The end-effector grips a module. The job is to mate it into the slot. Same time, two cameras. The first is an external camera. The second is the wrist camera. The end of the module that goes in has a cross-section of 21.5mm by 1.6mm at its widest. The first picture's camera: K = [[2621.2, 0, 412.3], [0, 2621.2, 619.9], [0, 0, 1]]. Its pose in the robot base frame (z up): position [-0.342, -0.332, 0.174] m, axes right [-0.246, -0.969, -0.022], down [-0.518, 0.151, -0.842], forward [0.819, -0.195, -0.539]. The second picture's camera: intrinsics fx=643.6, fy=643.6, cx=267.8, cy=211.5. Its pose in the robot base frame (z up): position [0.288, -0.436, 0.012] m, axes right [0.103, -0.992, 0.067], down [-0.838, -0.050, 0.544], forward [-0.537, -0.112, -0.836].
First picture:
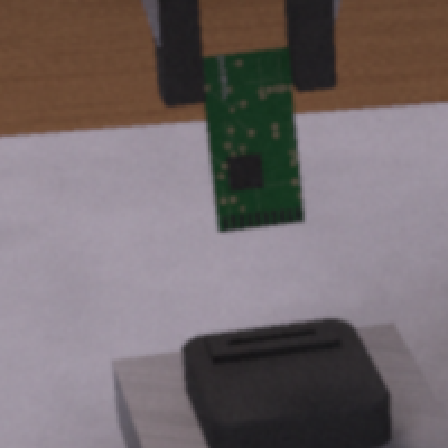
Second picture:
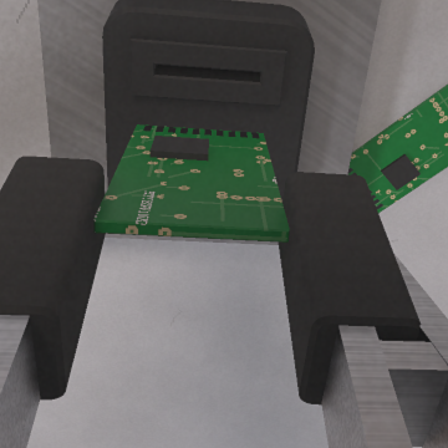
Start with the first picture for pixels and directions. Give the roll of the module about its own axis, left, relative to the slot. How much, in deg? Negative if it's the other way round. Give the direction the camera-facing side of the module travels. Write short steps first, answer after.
Across its tip, its midline runs from (218, 233) to (304, 221)
Matched to the slot, that would run from (218, 233) to (304, 221)
So it's rolled about 0°
=> 0
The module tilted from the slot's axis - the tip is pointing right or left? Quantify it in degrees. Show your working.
Tip at (261, 227)
30 mm back along its center line: (248, 104)
If it were straight, that would be at (254, 110)
The difference has a component of 5.4 px left
At about 4.21 px/mm, that's 5.4 / 4.21 = 1.3 mm
Its back end leans asin(1.3 / 30) = 2° that way, so its tip points right
=> 2 degrees right
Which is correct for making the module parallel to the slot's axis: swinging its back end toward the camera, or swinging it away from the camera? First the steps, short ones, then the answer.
If it were straight, the module would be seen about 66° from end-on
It's seen about 77° from end-on
Its back end leans 77 - 66 = 11° away from the camera, so its tip points toward the camera
=> Toward
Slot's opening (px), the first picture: (272, 337)
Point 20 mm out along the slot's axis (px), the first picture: (268, 263)
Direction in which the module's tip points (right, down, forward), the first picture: [0.08, 0.93, 0.37]
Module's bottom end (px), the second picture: (200, 133)
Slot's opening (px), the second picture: (208, 74)
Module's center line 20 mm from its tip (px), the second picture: (197, 169)
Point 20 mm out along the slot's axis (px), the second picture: (207, 113)
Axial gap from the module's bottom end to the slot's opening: 29.5 mm
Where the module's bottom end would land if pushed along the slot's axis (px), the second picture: (203, 71)
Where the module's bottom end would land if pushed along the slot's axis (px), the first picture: (267, 336)
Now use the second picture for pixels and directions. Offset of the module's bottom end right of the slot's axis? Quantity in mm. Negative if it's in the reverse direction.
-1.0
